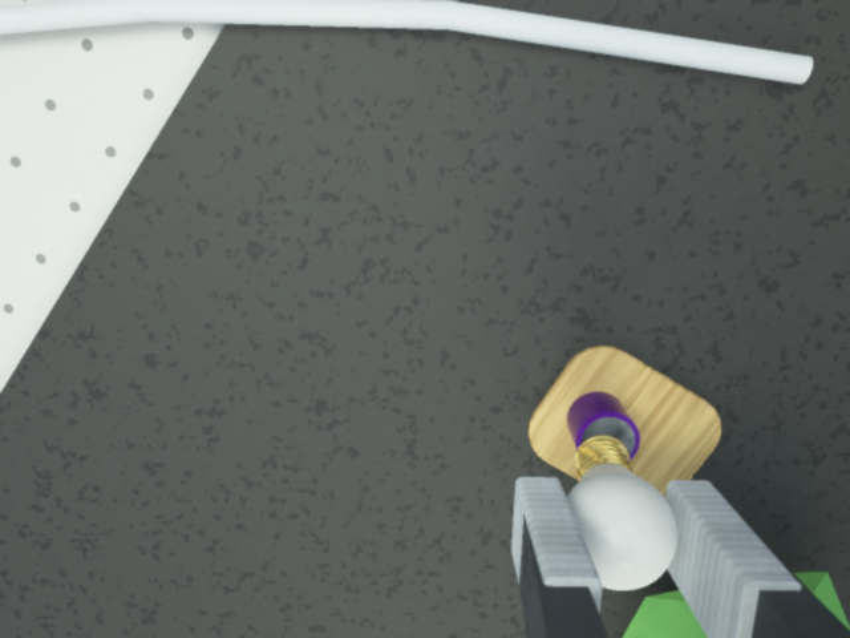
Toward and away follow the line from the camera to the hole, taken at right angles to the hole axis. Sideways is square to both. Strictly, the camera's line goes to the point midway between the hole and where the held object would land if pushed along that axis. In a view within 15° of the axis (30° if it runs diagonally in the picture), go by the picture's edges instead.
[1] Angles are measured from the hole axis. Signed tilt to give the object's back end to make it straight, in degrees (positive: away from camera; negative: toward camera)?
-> -2°
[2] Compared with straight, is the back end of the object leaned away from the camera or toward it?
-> Away from the camera
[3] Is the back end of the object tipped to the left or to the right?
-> left
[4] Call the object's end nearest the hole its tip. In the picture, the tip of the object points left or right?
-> right
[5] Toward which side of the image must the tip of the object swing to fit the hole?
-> Left
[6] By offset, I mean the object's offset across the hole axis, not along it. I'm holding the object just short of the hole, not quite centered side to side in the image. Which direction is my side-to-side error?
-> Leftward.
